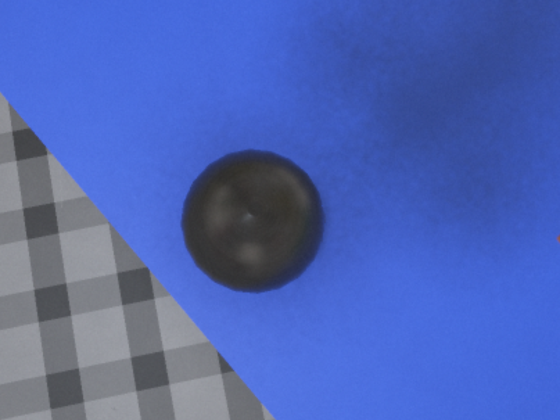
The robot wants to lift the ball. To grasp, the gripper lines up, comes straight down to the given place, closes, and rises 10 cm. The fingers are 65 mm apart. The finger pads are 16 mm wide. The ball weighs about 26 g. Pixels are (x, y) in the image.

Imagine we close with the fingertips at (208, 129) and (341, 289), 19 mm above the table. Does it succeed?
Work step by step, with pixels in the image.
Way in: clear.
The fingers overlap it by 25 mm from their tips.
Width at the pads: 43 mm
Once gripped, the pads press on it about 10° from head-on.
Weight: about 26 g
Center of mass: (252, 221), 8 mm horizontally from the middle of where it's gripped
The pads can hold that.
Answer: Yes.
